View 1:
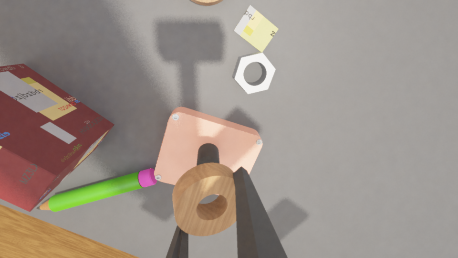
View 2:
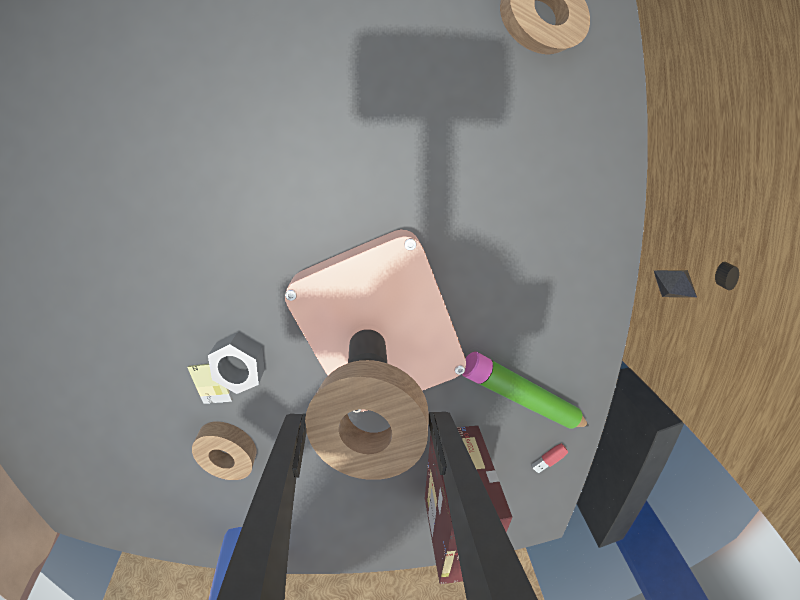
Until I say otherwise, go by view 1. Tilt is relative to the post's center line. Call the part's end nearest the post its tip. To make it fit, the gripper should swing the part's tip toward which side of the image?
Right
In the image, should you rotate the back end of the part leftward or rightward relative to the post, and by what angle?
Leftward, 13.5°
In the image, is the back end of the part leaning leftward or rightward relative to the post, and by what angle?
Rightward, 13.5°
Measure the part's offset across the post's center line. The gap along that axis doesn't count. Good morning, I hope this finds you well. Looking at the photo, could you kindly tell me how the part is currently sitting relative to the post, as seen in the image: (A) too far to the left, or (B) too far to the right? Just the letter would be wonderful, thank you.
A
